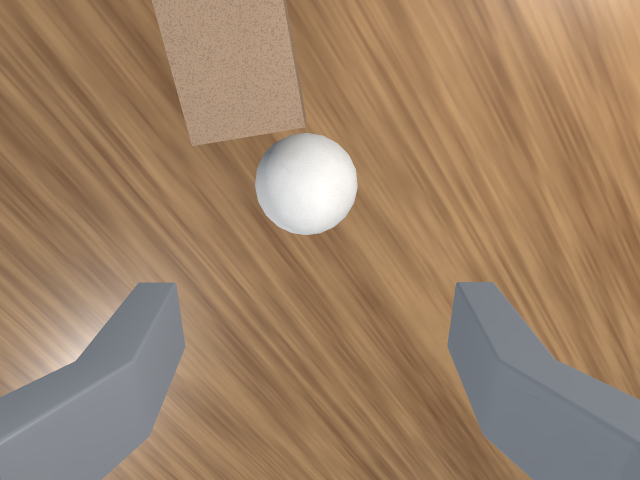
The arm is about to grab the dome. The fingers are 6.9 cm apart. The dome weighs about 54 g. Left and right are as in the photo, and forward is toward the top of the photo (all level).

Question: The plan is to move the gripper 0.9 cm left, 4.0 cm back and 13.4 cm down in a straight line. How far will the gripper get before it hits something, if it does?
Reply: All the way
